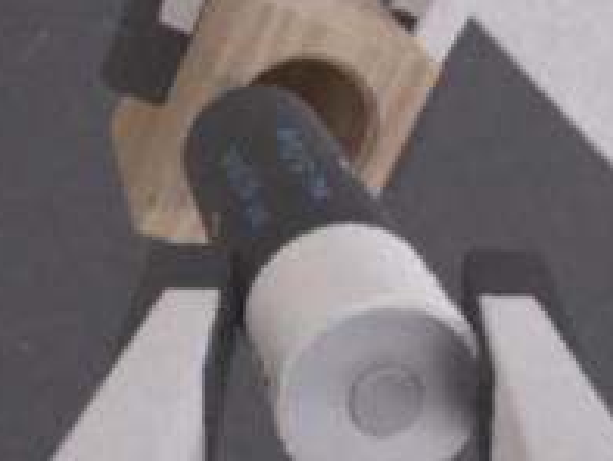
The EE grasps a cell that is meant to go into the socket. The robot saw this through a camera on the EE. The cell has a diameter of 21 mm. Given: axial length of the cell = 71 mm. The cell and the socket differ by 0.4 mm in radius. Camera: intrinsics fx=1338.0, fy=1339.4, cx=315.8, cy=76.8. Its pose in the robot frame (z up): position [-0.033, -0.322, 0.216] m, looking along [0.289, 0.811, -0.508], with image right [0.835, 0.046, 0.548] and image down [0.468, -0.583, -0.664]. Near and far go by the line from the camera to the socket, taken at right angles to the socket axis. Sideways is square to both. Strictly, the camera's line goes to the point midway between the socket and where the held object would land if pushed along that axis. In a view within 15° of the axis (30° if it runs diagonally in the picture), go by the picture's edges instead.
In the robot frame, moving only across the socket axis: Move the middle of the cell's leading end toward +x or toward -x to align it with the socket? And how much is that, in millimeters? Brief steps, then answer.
Move to the right ≈ 7.8 mm, along [0.53, 0.36, 0.77]
Move away from the viewer ≈ 3.4 mm, along [0.85, -0.14, -0.51]
x: 7.8 × 0.53 + 3.4 × 0.85 = 7.0 mm
Final answer: +x, 7.0 mm

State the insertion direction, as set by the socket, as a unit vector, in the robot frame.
[-0.08, 0.92, -0.37]

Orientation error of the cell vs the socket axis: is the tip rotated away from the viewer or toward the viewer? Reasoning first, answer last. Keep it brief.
If it were straight, the cell would be seen about 25° from end-on
It's seen about 22° from end-on
Its rear end leans 25 - 22 = 3° toward the viewer, so its tip points away from the viewer
Final answer: away

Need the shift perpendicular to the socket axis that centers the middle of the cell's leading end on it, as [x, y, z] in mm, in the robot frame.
[7.0, 2.3, 4.3]
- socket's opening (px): [301, 129]
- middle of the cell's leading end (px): [254, 153]
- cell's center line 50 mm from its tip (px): [335, 305]
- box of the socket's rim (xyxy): [230, 61, 371, 195]
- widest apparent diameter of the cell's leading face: 145 px
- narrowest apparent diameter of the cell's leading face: 134 px
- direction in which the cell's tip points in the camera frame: [-0.22, -0.28, 0.93]
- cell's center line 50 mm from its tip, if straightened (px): [337, 325]
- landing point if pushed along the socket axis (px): [245, 136]
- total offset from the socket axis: 8.5 mm
